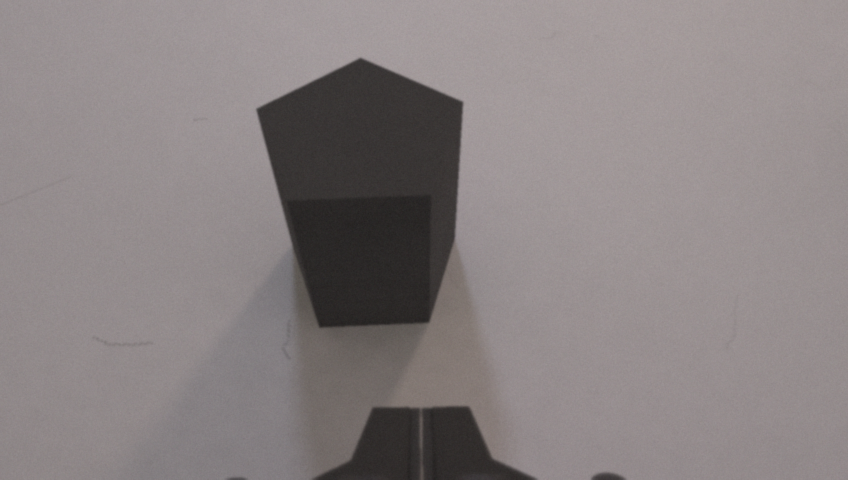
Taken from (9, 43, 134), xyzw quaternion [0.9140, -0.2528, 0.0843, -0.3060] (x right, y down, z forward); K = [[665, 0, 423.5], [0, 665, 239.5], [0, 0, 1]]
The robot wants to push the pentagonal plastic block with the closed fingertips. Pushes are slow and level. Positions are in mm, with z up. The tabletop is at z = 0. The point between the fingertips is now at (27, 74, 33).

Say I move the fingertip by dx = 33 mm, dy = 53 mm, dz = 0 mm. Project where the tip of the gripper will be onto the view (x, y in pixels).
(425, 156)

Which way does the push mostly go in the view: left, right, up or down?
up

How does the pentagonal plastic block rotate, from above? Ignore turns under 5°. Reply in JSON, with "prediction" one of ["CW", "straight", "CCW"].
{"prediction": "CCW"}

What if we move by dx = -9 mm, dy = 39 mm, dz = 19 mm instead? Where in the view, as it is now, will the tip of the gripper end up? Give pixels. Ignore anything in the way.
(244, 225)

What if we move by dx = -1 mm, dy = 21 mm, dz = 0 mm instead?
(355, 349)

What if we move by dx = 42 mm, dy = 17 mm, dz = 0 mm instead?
(567, 258)

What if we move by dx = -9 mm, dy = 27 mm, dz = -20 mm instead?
(308, 391)

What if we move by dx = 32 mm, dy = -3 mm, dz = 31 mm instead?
(644, 259)
